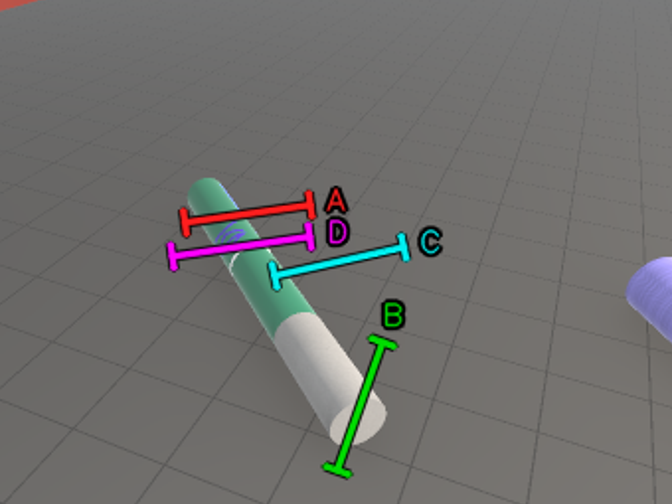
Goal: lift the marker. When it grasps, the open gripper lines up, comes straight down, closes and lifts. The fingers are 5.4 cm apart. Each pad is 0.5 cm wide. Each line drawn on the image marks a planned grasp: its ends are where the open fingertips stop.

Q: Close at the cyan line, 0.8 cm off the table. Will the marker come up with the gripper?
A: No
